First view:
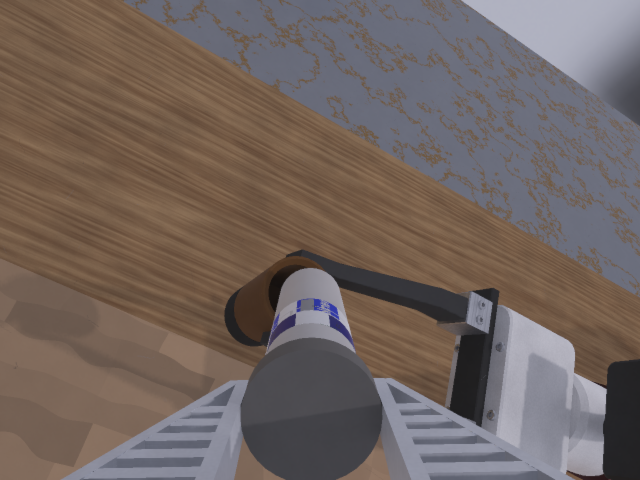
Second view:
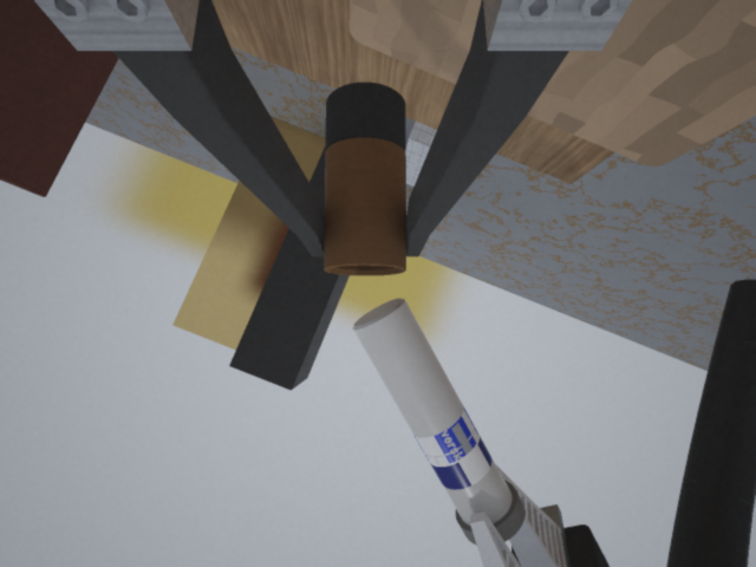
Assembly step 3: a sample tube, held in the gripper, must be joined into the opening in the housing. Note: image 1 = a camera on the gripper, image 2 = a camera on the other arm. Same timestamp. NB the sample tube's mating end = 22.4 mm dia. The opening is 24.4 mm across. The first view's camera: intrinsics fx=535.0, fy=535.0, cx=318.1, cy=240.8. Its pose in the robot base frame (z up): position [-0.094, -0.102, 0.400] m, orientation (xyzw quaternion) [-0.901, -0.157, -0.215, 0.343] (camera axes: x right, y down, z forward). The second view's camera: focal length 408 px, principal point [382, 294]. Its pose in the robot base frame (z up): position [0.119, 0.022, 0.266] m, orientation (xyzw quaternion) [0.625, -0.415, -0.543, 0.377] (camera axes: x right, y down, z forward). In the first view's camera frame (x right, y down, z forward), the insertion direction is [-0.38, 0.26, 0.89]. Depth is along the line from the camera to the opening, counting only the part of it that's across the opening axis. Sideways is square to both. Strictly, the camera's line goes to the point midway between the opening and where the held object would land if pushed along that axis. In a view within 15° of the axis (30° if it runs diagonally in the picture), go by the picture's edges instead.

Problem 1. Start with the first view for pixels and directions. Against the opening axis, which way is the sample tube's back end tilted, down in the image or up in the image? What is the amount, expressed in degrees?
down, 12 degrees
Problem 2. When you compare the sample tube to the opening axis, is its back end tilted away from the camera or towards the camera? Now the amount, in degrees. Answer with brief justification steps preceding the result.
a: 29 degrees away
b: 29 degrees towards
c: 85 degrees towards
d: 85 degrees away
Tip at [310, 297]
50 mm back along its center line: [310, 339]
If it were straight, that would be at [374, 267]
The difference has a component of 76.6 px towards the camera
At about 3.16 px/mm, that's 76.6 / 3.16 = 24.2 mm
Its back end leans asin(24.2 / 50) = 29° that way, so its tip points away from the camera
Answer: b
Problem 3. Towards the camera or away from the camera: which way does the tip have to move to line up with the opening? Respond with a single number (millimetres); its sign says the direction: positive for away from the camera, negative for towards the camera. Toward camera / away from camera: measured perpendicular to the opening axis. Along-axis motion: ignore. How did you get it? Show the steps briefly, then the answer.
The first view: tip at [310, 297], opening at [299, 293]
The second view: tip at [377, 311], opening at [365, 271]
Let g be the gap along the axis, d the offset away from the first view's camera, and s the offset downward in the first view
s ≈ 3.2 mm
In the first view it looks 3.0 mm out along the axis: 0.39 g + 0.92 d - 0.02 s = 3.0
In the second view it looks 15.1 mm out along the axis: 0.99 g - 0.09 d - 0.1 s = 15.1
Solving: g = 15.3 mm, d = -3.2 mm
Answer: 3.2
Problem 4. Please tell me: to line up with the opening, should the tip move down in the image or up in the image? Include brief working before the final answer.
Tip at [310, 297], opening at [299, 293]
Gap along the axis ≈ 15.2 mm
Pushed straight in, it lands at [296, 303]
Its miss has a component of 8.2 px down in the image
Scale that way ≈ 2.53 px/mm
Offset = 8.2 / 2.53 = 3.2 mm
Answer: up
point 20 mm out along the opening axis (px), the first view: [318, 283]
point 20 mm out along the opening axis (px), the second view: [365, 324]
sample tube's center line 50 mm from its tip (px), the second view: [439, 421]
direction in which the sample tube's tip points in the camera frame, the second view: [-0.48, -0.86, -0.14]
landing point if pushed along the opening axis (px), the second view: [377, 271]
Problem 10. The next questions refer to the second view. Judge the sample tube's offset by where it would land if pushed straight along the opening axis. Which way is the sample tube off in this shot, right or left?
It's off to the right.
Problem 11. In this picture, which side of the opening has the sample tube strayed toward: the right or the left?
It has strayed toward the right.
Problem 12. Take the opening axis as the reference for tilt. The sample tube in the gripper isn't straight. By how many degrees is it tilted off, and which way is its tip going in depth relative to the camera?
13°, tip toward the camera
